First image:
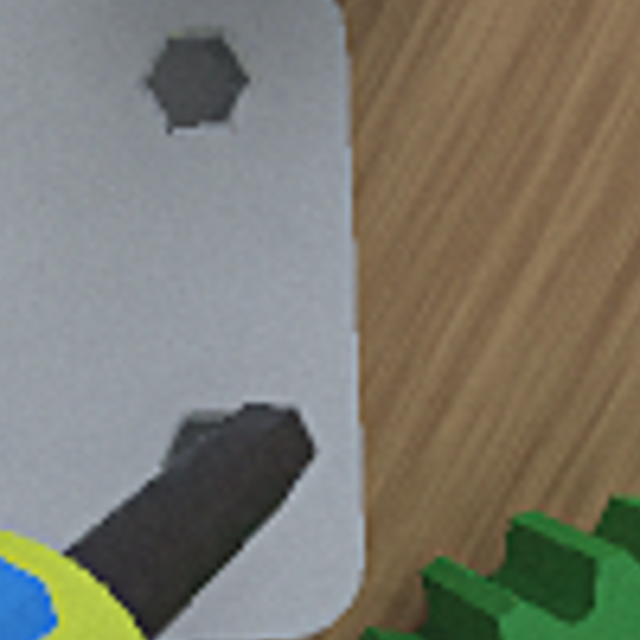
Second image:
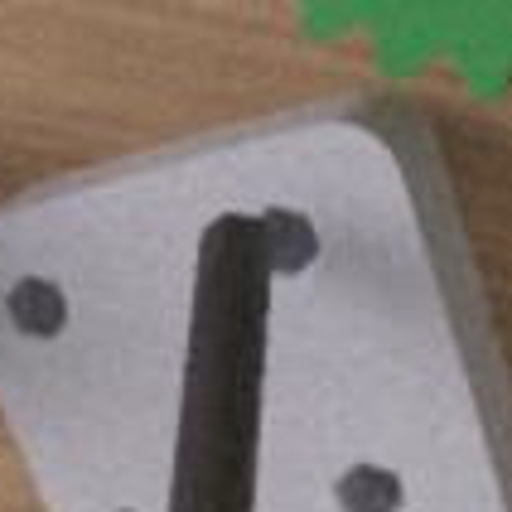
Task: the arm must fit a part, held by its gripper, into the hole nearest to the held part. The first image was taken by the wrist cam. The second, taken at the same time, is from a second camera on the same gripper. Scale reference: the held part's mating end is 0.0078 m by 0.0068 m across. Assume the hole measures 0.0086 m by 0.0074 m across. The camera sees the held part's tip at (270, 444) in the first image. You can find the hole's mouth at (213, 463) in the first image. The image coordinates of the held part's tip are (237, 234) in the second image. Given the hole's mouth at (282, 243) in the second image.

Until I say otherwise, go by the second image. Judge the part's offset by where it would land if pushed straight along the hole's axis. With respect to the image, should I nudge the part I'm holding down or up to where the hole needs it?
down
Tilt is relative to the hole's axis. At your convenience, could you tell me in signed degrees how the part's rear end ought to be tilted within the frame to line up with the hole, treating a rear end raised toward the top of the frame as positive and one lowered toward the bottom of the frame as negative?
+21°
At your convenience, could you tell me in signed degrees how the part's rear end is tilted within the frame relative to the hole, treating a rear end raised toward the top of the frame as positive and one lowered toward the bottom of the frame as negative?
-21°
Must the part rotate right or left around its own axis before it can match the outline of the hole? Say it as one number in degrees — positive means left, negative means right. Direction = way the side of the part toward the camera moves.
+4
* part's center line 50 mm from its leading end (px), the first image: (85, 618)
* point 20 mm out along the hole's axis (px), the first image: (263, 496)
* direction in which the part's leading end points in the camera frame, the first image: [0.43, -0.16, 0.89]
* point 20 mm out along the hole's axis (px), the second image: (225, 302)
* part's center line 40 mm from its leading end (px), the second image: (211, 508)
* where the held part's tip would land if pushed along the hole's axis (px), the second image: (254, 219)
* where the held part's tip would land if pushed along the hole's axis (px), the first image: (255, 436)
